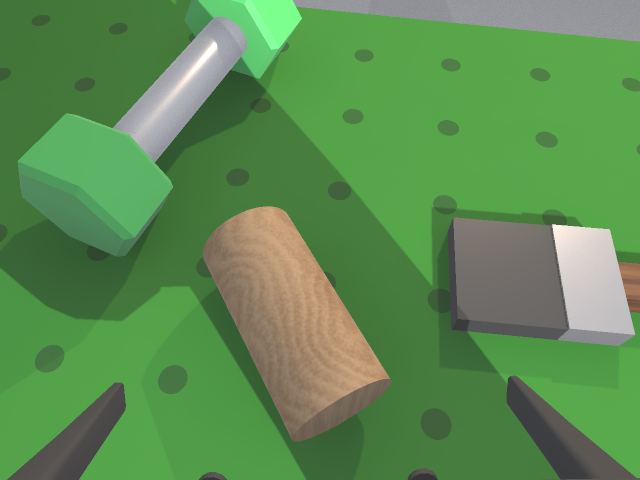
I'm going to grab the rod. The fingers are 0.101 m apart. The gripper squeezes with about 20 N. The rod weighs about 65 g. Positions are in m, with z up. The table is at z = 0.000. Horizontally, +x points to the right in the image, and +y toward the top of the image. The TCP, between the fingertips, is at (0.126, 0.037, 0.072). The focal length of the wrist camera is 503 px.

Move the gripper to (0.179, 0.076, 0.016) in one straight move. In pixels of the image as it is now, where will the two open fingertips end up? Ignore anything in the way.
(324, 332) and (575, 328)

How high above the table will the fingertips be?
0.016 m

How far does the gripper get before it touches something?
About 0.057 m

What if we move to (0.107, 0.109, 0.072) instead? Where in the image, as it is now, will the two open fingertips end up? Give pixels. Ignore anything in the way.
(111, 179) and (408, 175)

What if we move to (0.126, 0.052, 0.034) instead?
(169, 380) and (463, 375)

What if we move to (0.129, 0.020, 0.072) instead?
(124, 463) and (533, 456)

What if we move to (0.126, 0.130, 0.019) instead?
(205, 216) and (429, 213)

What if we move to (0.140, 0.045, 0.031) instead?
(209, 403) and (505, 398)

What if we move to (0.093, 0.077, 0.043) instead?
(81, 302) and (366, 298)

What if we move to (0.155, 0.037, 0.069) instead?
(235, 398) and (609, 391)
